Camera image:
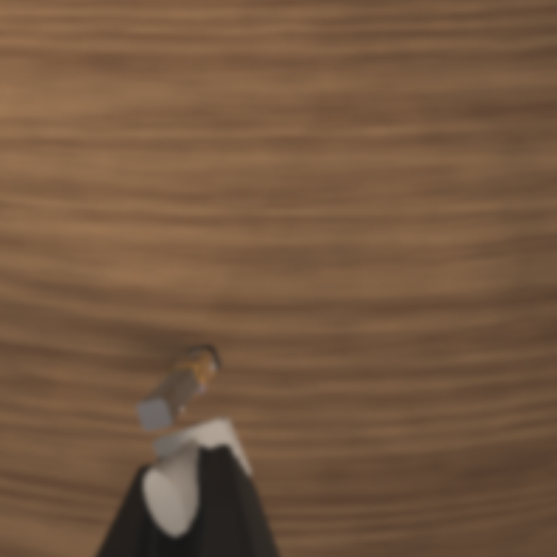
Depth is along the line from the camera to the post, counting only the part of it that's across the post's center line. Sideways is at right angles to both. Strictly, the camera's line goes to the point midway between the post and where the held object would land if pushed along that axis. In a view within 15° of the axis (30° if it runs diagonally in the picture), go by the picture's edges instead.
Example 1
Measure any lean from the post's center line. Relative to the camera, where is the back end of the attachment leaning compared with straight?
Toward the camera

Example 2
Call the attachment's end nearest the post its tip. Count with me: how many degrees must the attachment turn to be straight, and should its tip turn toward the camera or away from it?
9 degrees, toward the camera.

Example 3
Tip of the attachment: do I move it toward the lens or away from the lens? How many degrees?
Toward the lens, 9°

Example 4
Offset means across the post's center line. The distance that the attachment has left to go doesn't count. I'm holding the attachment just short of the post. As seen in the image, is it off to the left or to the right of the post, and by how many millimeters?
To the right, 16.3 mm

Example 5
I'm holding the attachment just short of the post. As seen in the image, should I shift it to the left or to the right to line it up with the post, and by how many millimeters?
To the left, 16.3 mm

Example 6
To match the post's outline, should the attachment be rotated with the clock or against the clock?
with

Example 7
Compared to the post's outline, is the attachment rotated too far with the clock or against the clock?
against
